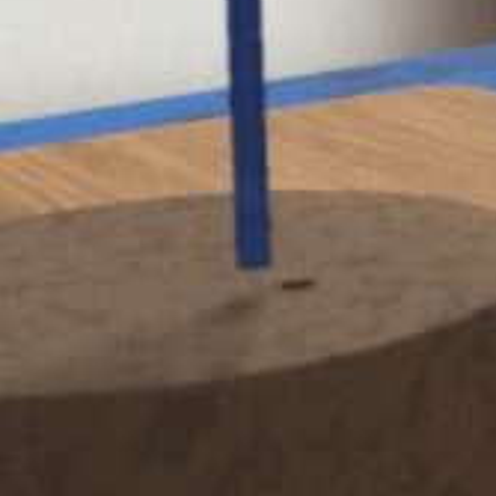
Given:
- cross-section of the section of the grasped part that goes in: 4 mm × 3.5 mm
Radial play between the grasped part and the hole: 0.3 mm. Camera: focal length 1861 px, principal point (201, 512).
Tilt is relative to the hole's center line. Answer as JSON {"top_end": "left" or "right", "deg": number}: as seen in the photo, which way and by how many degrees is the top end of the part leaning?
{"top_end": "right", "deg": 3}

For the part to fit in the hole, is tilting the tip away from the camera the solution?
Yes

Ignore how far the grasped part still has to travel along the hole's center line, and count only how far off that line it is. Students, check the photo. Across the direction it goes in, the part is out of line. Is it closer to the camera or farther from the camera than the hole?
Closer

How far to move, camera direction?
4 mm away from the camera.

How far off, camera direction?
4 mm too close to the camera.

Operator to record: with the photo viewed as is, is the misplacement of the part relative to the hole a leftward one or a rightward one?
Leftward

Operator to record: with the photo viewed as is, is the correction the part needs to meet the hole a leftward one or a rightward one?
Rightward

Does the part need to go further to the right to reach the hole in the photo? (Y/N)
Y
